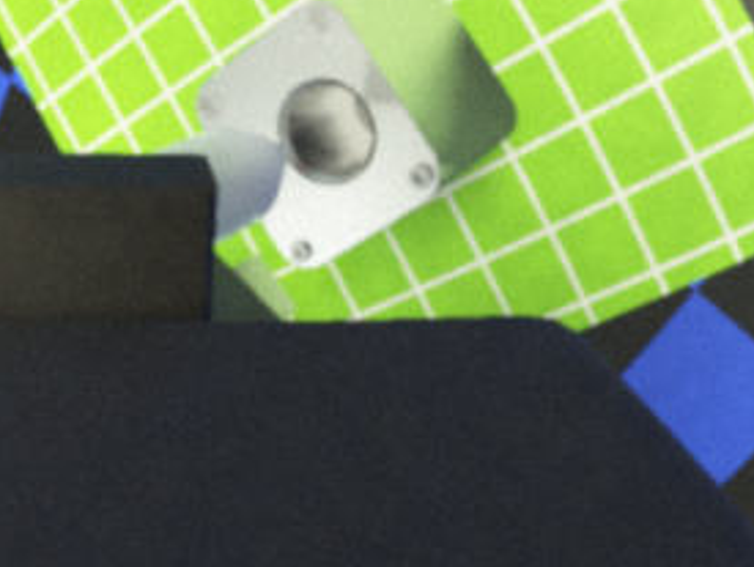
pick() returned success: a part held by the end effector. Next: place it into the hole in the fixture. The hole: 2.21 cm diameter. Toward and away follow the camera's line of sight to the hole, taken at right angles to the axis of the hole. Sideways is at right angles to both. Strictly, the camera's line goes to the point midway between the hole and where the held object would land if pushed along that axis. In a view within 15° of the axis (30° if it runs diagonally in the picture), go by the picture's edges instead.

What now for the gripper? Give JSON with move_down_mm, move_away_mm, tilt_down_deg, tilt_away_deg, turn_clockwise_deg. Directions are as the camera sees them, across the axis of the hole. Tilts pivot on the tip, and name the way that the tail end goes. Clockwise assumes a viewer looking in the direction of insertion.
{"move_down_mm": 0.0, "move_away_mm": -0.2, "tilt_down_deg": 0, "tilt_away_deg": 0, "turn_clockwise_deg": 0}
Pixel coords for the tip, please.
(278, 155)
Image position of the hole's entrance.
(325, 132)
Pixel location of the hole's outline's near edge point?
(364, 114)
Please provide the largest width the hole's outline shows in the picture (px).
95 px
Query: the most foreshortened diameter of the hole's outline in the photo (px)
83 px
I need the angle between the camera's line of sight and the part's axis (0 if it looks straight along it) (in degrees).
31°
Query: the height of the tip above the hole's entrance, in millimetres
23.4 mm
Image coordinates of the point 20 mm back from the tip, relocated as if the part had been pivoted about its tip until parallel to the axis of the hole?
(230, 177)
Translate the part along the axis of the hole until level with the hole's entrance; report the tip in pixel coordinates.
(324, 133)
